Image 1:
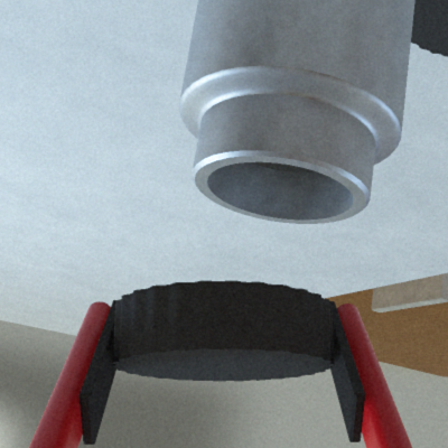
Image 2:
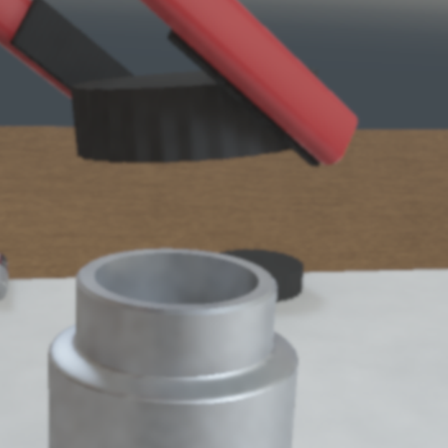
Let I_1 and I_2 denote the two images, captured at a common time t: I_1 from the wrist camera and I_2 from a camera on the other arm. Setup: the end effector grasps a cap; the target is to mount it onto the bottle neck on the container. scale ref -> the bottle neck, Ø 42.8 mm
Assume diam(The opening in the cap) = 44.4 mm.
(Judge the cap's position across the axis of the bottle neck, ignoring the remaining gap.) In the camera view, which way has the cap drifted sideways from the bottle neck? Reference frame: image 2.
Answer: To the right

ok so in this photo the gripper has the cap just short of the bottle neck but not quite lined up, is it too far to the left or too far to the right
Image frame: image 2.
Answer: too far to the right

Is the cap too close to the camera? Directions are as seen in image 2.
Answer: Yes.

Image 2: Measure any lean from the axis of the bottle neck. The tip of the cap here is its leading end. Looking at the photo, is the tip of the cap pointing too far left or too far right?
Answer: It's pointing too far right.

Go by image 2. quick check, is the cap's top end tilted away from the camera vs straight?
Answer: yes
